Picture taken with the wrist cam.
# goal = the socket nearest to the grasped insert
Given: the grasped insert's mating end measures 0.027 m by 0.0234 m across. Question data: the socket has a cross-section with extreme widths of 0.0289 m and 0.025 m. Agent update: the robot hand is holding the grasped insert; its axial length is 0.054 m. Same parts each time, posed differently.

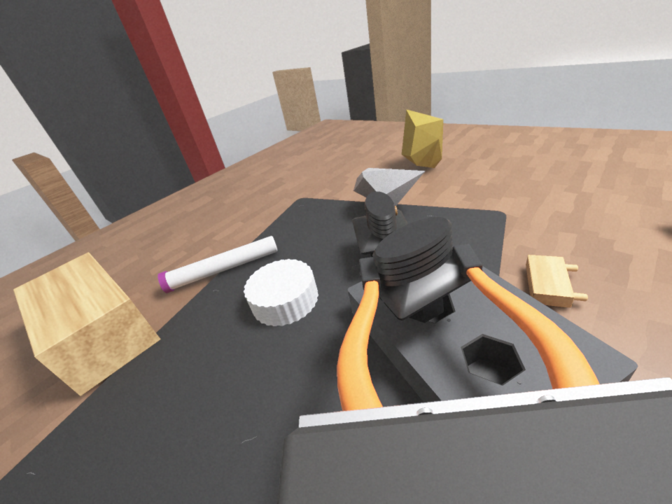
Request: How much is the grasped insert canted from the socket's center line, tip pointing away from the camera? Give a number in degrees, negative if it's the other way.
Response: +3.5
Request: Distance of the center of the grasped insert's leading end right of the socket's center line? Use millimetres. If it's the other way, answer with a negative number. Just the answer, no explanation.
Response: -4.9
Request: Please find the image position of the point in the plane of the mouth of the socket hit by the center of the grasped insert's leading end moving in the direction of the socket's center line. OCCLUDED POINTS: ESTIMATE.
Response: (422, 310)
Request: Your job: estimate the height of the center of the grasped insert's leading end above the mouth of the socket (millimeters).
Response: 3.9 mm

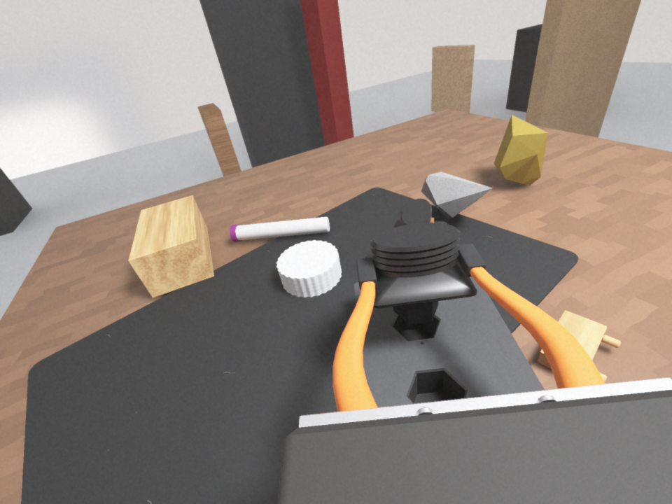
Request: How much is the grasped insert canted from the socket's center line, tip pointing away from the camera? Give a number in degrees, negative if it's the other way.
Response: 0.0
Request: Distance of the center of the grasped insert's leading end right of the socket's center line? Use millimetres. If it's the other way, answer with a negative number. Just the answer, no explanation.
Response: 0.0
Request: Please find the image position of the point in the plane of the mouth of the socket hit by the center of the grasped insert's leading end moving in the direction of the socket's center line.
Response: (415, 322)
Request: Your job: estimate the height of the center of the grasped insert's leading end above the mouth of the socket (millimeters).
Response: 11.7 mm

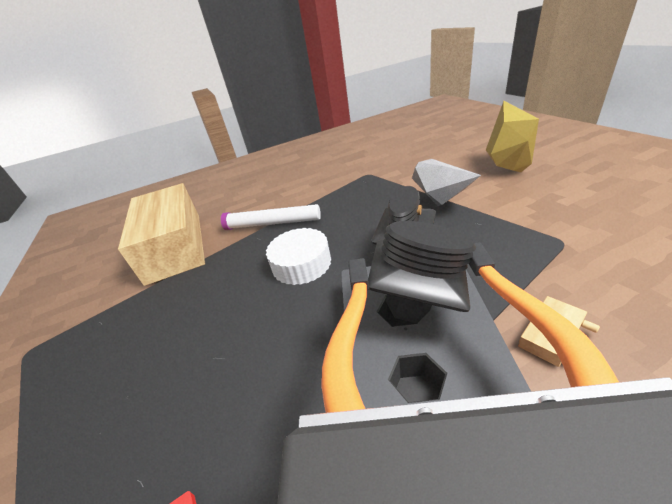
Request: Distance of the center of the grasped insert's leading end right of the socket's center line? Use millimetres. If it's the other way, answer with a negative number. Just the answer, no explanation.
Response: +3.9
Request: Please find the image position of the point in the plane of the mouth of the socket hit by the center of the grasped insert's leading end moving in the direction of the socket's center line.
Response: (407, 314)
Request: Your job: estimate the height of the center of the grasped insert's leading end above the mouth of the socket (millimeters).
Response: 7.0 mm

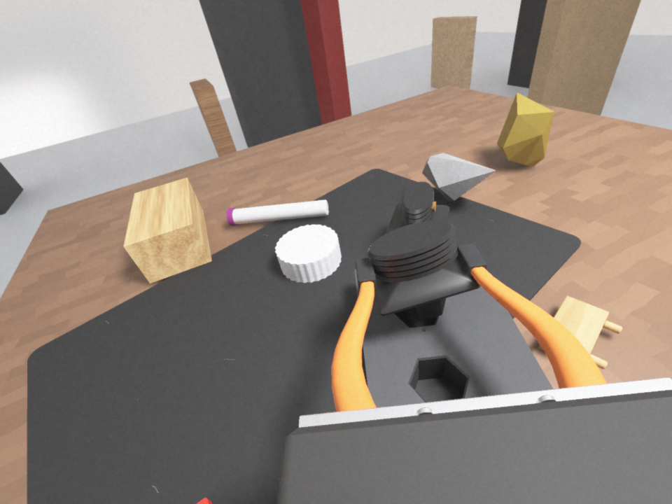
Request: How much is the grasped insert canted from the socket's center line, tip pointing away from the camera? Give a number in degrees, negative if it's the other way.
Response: +3.5
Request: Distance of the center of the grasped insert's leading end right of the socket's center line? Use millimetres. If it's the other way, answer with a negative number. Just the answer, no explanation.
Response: +4.4
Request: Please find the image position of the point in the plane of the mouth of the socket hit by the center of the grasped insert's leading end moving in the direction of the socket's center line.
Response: (424, 308)
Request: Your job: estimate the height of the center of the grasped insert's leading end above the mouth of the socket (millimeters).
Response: 4.3 mm

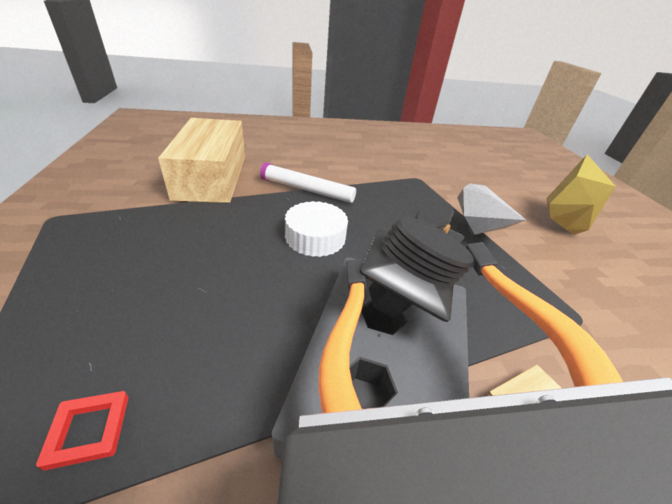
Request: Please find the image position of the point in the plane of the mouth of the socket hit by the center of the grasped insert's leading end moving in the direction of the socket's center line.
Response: (384, 308)
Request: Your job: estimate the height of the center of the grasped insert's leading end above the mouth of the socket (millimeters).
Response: 8.4 mm

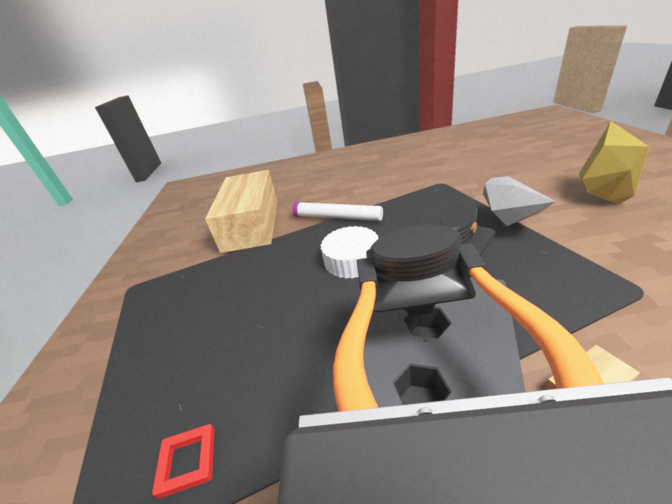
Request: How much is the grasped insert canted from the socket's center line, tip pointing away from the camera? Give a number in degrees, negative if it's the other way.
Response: +13.2
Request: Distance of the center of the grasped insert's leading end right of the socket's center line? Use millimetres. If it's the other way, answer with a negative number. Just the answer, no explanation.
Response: -5.8
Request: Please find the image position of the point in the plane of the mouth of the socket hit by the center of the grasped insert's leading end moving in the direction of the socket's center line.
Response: (417, 318)
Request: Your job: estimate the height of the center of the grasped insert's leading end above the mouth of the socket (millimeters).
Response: 17.7 mm
